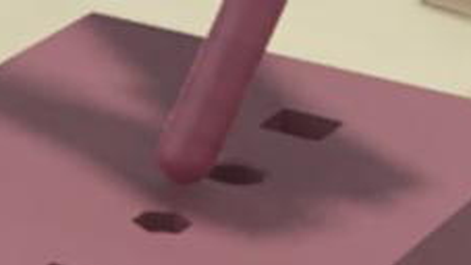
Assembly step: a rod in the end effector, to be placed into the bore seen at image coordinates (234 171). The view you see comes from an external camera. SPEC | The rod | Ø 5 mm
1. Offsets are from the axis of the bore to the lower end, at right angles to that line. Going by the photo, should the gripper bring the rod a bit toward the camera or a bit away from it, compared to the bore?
A bit away from the camera, 4.5 mm.
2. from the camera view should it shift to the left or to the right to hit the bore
to the right
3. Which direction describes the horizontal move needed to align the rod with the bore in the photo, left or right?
Right
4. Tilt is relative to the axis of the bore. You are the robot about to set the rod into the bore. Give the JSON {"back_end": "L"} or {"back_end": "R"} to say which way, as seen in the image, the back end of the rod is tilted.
{"back_end": "R"}
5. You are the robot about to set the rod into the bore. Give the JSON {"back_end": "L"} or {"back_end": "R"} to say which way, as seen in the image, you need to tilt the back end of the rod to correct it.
{"back_end": "L"}
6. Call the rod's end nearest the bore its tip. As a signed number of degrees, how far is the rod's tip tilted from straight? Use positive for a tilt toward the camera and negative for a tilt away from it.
+16°
